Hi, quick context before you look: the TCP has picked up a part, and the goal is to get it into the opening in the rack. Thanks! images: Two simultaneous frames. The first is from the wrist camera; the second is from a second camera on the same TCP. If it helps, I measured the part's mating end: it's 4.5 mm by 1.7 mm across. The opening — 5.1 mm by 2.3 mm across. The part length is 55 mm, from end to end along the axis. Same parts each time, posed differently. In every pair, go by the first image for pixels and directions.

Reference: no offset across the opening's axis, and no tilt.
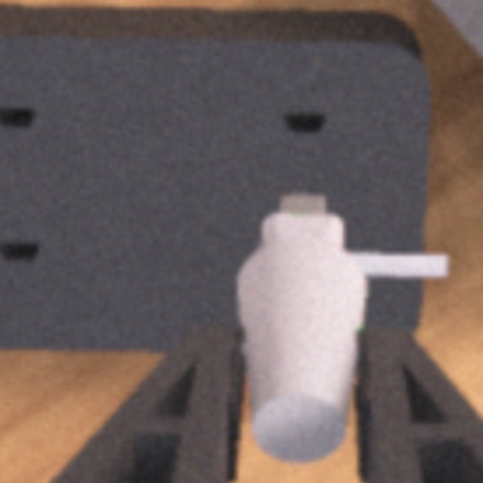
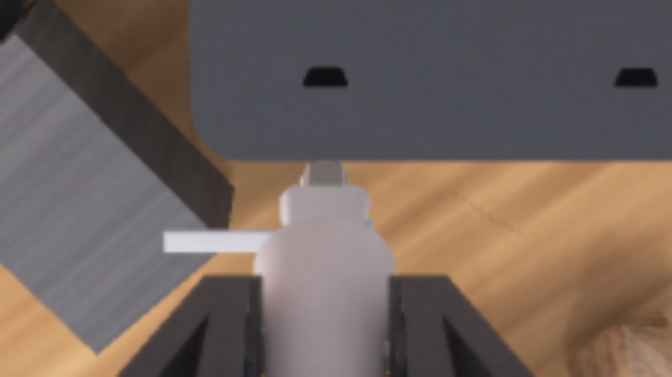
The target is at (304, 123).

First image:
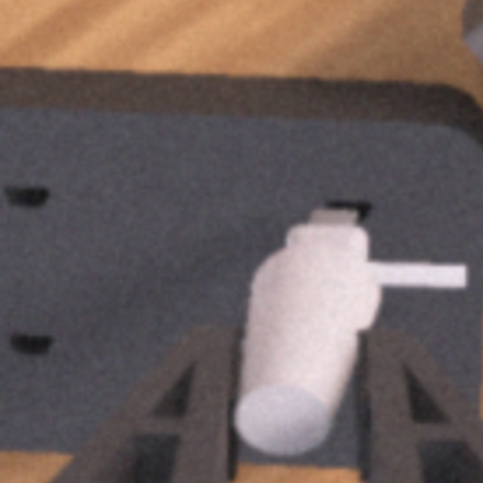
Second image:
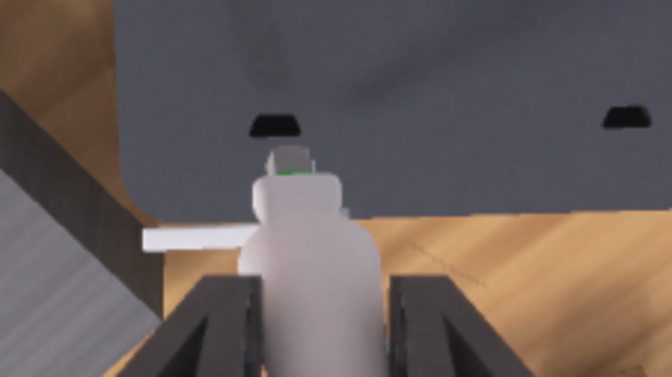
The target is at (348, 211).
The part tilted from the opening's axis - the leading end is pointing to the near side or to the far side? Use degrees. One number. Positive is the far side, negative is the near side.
2
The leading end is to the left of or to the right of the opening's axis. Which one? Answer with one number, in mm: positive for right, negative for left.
-1
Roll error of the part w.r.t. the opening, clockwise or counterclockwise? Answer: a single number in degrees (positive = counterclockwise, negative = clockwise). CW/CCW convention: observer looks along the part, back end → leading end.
1

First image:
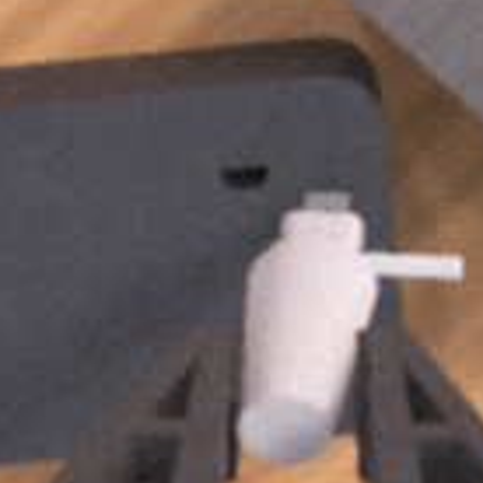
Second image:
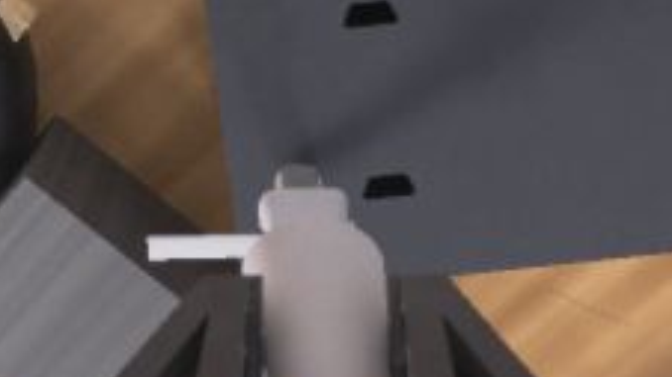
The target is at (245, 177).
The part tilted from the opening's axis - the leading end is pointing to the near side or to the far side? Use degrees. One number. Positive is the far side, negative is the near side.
-1
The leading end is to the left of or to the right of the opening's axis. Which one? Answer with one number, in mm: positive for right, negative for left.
9
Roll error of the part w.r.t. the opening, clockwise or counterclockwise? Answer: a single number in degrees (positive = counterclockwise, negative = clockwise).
-7

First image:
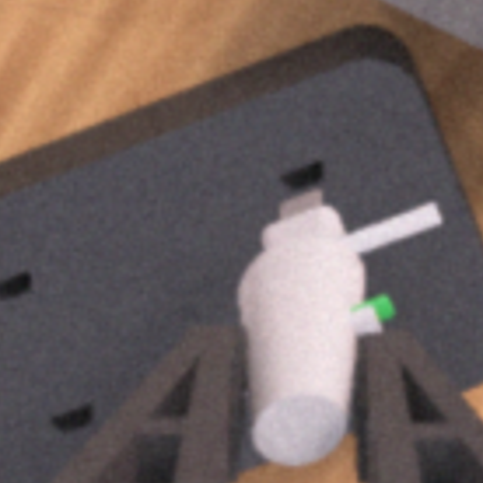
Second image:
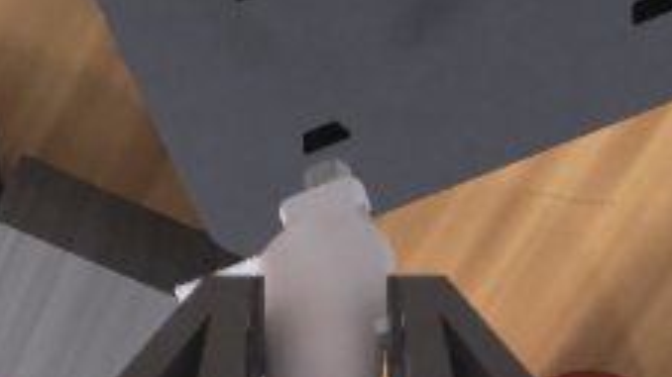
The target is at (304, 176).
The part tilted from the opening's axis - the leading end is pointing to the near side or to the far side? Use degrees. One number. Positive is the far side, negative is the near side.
0
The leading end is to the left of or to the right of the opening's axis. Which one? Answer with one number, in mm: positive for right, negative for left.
0
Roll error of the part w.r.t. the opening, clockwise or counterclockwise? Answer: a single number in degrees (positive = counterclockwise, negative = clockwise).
0

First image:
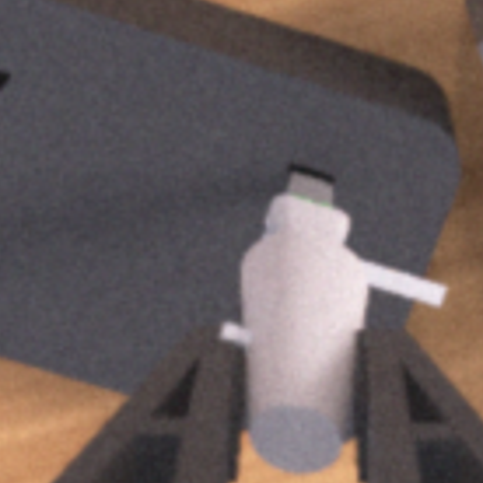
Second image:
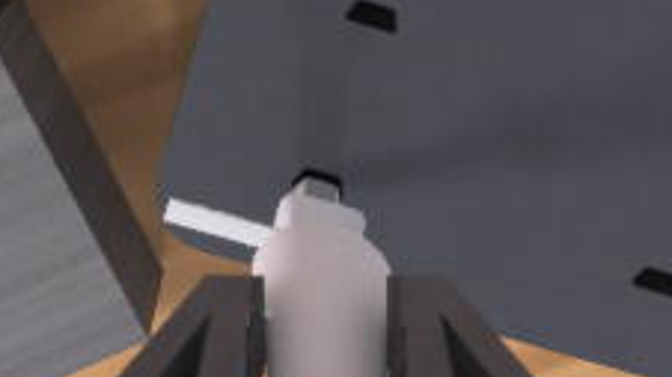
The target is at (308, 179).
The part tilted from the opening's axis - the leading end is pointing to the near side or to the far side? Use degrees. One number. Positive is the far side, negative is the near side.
0
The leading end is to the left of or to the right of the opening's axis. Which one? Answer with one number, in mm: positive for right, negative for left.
0
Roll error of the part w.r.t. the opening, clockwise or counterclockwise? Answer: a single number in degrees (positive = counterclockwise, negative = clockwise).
0
